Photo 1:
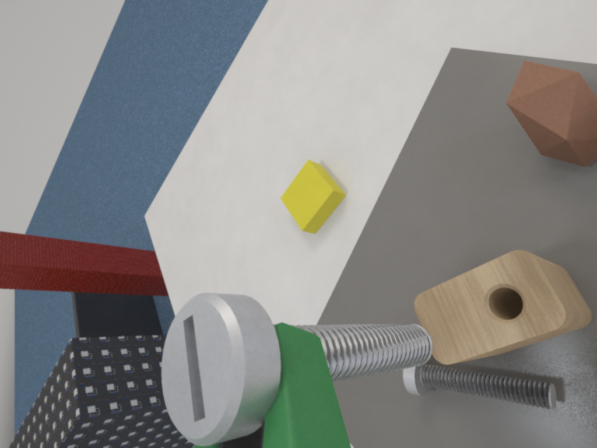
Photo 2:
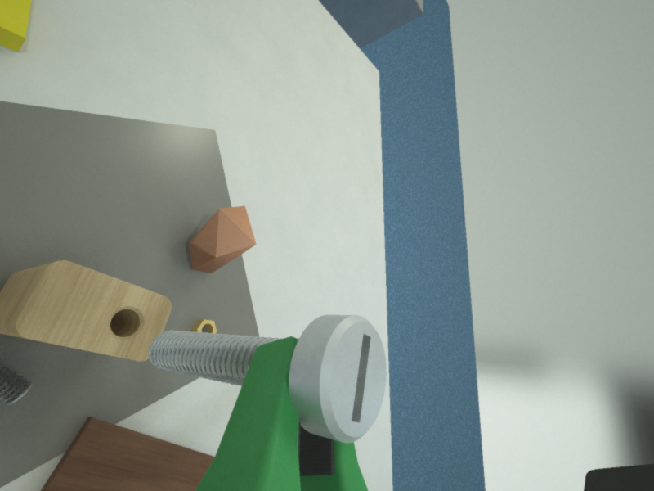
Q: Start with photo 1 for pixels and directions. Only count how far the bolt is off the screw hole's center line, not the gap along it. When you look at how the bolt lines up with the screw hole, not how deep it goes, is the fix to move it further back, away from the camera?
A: No
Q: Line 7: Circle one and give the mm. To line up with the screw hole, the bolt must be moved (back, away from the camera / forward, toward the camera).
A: Forward, toward the camera, 9.6 mm
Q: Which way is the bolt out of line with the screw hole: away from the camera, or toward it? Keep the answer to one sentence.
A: It is out of line away from the camera.
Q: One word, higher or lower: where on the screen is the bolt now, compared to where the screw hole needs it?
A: lower
